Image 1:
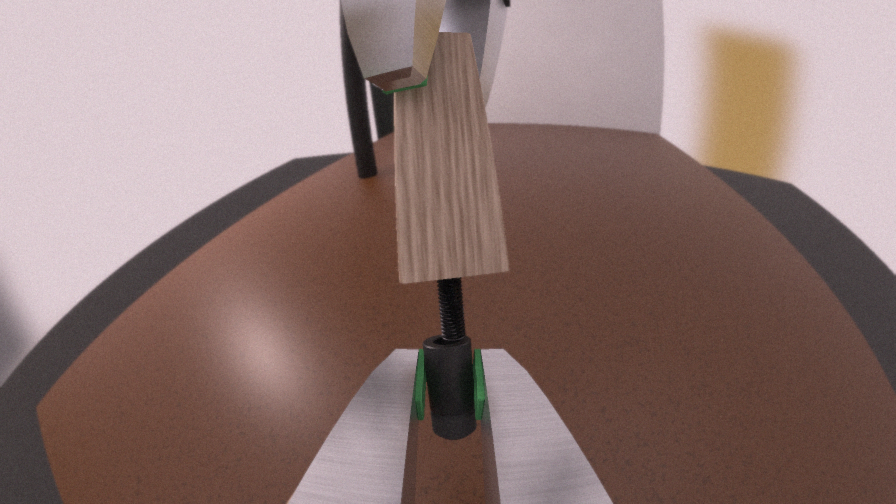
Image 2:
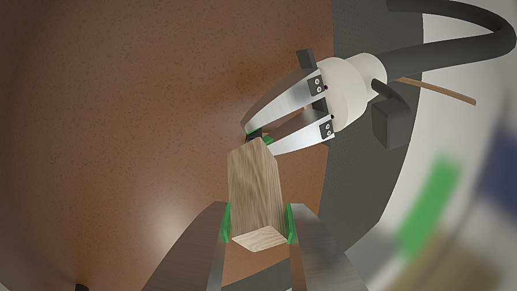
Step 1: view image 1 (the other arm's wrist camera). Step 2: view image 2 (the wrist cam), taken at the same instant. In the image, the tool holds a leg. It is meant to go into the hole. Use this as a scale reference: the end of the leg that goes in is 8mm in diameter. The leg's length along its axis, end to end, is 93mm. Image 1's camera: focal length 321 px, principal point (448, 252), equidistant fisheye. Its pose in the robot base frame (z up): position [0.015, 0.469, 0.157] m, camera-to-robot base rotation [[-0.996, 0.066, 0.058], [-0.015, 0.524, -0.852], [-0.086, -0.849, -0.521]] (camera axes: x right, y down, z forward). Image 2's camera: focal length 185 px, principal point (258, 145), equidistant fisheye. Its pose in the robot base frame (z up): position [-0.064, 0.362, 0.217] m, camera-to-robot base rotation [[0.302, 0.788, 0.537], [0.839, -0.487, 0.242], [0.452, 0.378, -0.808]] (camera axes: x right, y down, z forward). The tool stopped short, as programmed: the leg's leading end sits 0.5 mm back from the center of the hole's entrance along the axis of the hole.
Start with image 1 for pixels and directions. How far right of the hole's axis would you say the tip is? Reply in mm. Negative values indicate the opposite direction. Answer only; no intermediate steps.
+2.4
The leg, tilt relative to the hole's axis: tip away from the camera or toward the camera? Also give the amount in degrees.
away, 6°
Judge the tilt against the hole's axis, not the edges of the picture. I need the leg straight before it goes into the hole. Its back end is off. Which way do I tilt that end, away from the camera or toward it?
Away from the camera.
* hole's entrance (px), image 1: (446, 340)
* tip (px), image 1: (453, 336)
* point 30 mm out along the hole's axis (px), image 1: (438, 246)
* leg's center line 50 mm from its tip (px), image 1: (440, 178)
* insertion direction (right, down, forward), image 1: [0.08, 1.00, 0.03]
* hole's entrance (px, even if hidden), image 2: (253, 144)
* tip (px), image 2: (251, 143)
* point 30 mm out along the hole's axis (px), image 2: (251, 166)
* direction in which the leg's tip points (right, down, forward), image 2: [-0.08, -0.55, 0.83]
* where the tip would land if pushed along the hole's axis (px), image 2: (251, 142)
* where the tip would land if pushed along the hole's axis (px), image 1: (454, 338)
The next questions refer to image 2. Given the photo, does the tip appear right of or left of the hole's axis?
left
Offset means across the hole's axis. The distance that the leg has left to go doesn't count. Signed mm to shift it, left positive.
-2.2 mm
